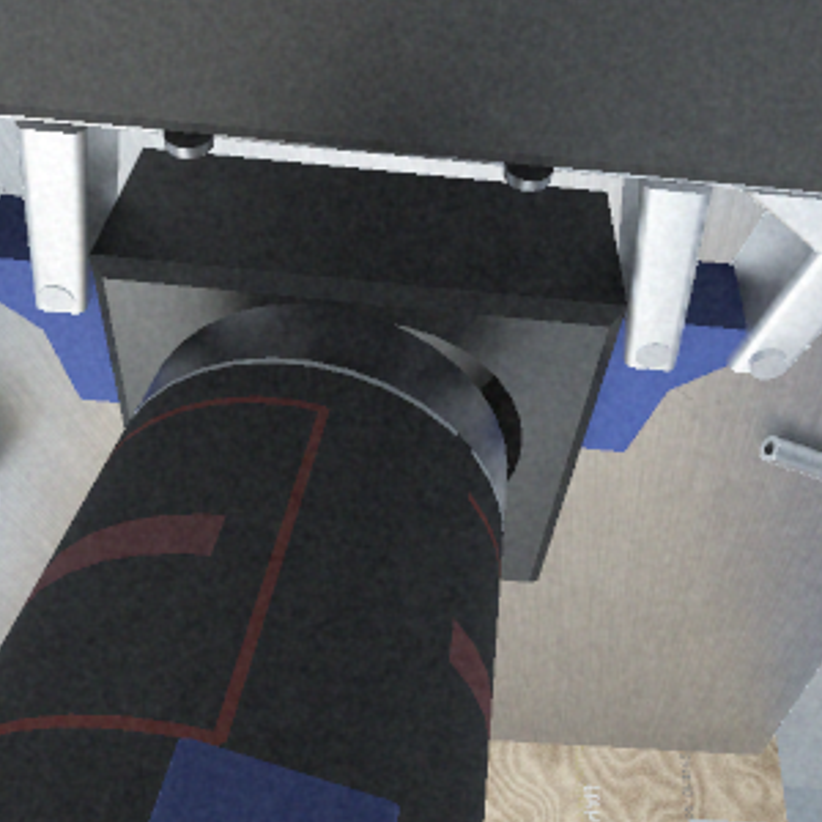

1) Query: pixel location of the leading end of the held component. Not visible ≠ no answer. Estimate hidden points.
(326, 450)

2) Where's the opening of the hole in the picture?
(367, 440)

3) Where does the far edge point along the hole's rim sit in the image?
(352, 533)

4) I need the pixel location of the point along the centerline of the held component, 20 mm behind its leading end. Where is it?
(289, 573)

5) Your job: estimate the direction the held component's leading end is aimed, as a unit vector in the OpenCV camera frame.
[0.15, -0.63, 0.76]

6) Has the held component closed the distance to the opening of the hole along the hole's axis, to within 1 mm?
no

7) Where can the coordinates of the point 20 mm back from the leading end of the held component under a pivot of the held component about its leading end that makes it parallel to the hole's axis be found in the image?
(304, 588)

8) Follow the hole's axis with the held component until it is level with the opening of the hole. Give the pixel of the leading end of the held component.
(340, 357)

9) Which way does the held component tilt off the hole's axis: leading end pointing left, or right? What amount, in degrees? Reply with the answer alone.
5° right

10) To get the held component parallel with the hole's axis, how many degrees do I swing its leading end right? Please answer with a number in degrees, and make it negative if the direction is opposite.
-5

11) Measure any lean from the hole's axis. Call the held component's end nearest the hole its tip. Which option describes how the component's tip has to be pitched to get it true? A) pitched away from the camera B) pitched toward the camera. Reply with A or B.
B

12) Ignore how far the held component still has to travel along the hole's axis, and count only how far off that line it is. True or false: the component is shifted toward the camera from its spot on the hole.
True

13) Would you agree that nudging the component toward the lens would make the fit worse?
Yes

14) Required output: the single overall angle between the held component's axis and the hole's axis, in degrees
8
